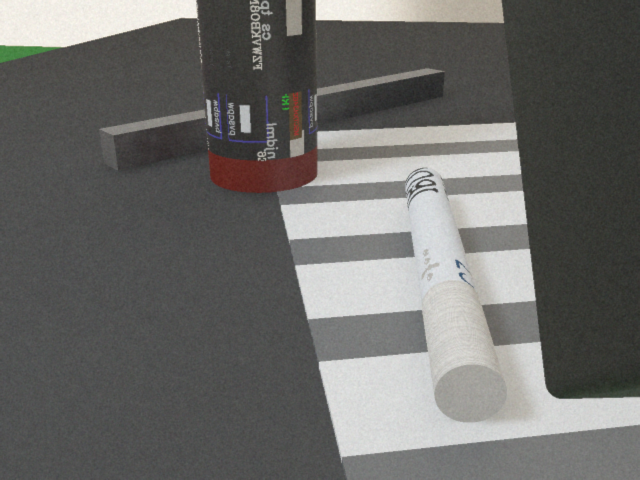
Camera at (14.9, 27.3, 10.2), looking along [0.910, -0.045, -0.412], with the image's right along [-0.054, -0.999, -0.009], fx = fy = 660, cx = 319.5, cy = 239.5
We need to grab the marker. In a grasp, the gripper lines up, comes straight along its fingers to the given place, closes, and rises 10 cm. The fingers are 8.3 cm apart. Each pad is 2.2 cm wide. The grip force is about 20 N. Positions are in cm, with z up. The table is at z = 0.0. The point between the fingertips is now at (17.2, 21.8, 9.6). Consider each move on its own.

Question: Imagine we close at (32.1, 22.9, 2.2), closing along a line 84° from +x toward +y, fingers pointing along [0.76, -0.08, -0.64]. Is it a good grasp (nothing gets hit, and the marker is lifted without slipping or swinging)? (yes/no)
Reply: no

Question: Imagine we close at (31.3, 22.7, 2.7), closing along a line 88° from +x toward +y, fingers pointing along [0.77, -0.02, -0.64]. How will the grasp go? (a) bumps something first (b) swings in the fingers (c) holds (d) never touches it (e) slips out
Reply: d

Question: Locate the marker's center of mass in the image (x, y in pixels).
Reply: (440, 259)

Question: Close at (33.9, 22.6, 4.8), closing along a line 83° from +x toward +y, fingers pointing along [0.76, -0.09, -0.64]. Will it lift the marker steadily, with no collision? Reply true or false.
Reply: false
